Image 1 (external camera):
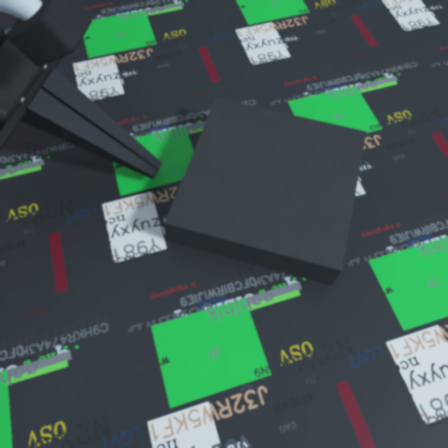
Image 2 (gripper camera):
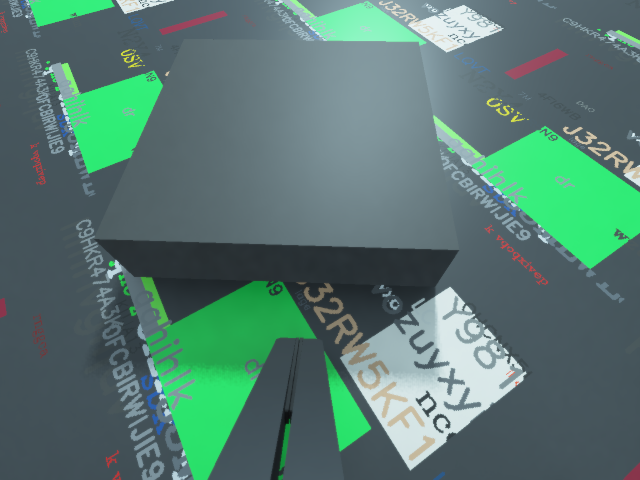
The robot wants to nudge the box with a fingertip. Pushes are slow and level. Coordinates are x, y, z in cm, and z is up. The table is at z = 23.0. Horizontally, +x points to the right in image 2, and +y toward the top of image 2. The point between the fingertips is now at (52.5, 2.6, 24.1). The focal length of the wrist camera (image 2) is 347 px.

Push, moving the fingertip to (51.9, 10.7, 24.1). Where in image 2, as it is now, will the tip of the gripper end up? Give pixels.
(293, 174)

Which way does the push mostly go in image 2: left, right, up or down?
up

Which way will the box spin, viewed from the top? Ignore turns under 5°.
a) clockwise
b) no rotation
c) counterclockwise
b
